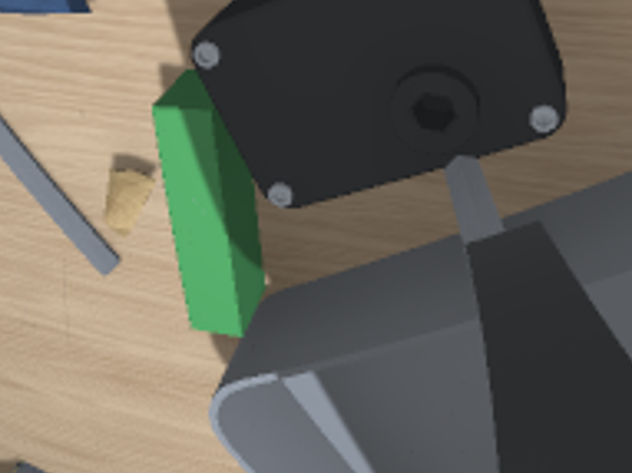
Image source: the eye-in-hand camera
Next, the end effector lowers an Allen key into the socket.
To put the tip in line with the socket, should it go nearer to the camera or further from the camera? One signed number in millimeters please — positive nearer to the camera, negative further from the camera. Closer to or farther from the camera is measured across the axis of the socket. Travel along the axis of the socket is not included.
+8.3
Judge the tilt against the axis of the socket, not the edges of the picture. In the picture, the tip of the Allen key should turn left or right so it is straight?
right
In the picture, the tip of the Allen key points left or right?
left
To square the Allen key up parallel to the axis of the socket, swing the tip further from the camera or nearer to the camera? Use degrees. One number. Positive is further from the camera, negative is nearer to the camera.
-10
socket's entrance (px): [433, 115]
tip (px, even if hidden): [462, 171]
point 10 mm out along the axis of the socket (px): [427, 138]
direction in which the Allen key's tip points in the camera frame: [0.00, -0.28, 0.96]
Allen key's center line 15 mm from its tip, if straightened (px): [456, 212]
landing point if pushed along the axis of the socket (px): [465, 157]
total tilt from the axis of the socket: 14°
